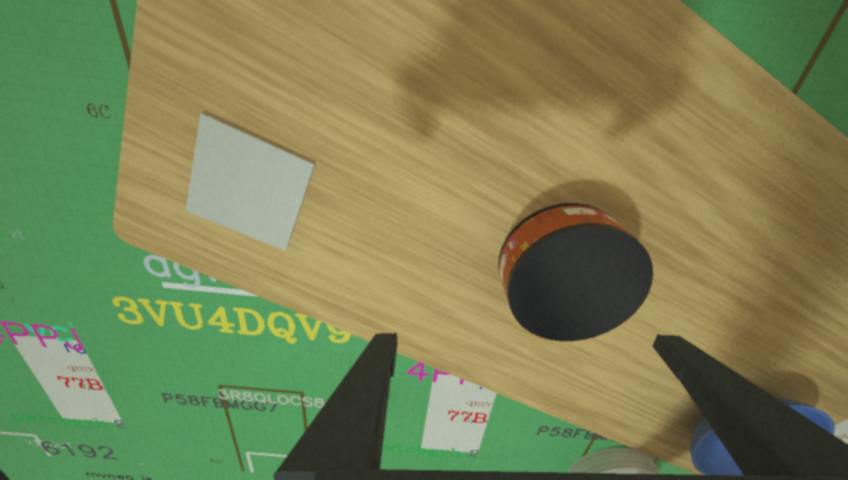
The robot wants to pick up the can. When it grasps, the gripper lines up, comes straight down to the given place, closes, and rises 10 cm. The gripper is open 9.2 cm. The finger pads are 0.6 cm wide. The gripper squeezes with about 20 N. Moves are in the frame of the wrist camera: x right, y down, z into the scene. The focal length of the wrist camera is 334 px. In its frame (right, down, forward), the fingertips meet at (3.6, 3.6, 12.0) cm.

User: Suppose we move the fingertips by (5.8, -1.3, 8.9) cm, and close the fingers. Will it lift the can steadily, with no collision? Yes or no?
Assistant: Yes

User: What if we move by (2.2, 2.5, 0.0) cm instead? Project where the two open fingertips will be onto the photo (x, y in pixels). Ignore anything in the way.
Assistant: (458, 406) and (716, 410)

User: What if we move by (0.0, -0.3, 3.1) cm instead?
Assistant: (402, 311) and (606, 312)

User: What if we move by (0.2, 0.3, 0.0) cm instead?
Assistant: (402, 345) and (659, 347)

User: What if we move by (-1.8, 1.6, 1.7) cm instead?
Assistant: (358, 363) and (582, 365)
